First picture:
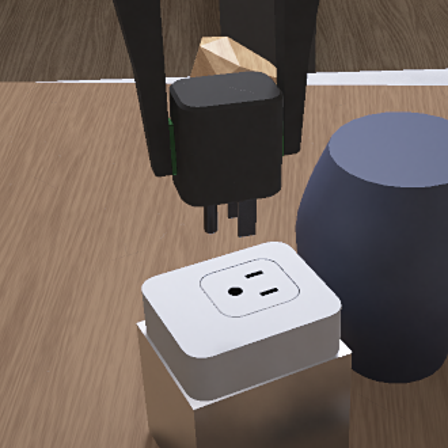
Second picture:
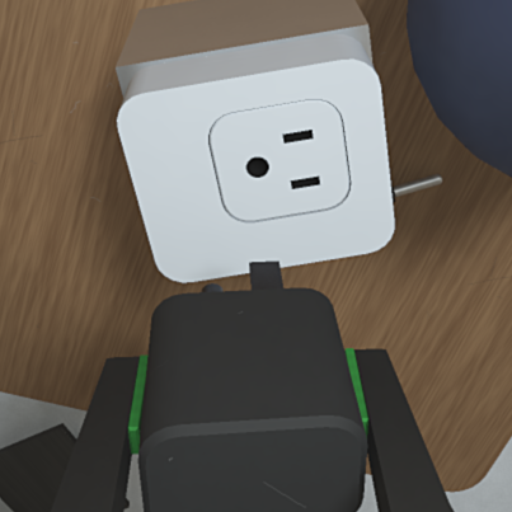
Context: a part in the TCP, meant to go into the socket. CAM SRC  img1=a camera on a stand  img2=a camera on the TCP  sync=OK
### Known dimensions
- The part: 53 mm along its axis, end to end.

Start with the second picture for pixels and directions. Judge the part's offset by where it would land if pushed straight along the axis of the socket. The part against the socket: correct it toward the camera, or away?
toward the camera
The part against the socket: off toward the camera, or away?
away
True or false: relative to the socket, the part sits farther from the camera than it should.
True
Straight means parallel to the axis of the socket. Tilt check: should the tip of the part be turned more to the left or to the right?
right
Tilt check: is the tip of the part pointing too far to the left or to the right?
left
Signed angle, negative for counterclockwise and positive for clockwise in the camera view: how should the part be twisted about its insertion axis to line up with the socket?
-9°
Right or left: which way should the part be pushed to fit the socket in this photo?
It should be pushed to the right.
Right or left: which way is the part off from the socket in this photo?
It's off to the left.
